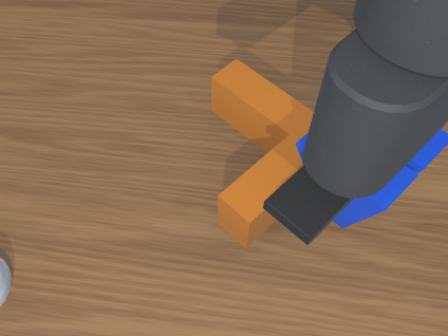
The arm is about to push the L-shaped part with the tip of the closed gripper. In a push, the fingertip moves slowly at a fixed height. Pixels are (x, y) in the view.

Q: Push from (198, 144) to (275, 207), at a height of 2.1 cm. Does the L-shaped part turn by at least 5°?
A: Yes
